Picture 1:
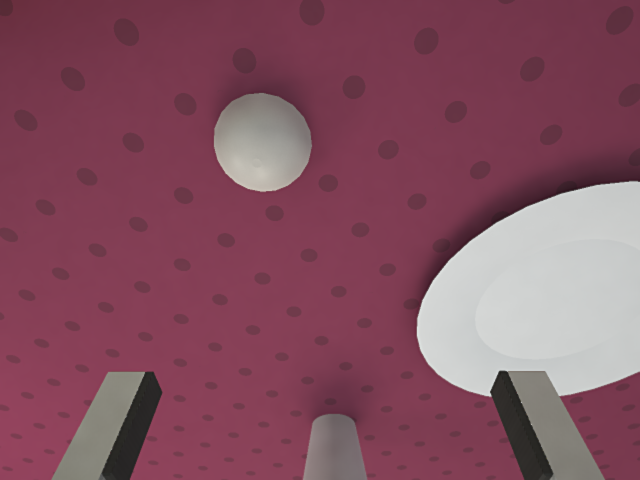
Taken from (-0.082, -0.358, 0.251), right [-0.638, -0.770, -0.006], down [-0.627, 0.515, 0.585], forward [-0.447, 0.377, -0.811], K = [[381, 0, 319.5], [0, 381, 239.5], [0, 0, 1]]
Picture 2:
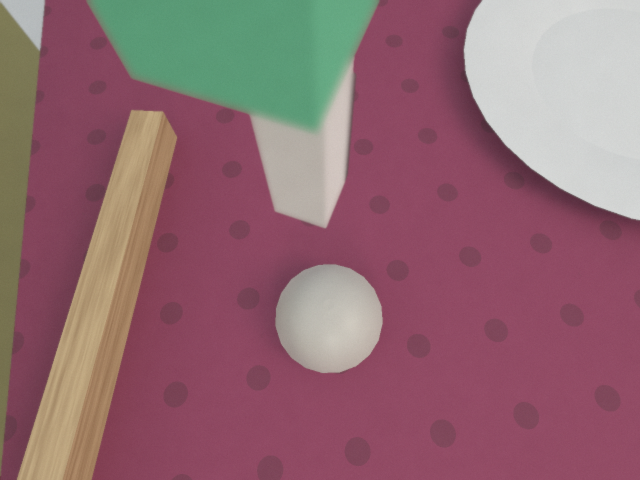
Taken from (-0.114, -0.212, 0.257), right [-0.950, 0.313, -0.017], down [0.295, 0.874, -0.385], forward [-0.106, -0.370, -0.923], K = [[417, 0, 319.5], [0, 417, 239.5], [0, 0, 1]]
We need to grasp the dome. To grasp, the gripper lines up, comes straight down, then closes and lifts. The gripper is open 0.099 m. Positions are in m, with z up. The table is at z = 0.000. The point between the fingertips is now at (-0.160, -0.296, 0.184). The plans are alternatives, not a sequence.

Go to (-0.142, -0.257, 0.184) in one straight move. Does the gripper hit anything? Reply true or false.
false

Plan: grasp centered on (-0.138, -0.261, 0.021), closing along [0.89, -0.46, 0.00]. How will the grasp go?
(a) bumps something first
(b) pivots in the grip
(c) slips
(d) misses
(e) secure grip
c

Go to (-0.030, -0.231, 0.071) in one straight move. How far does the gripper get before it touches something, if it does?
All the way
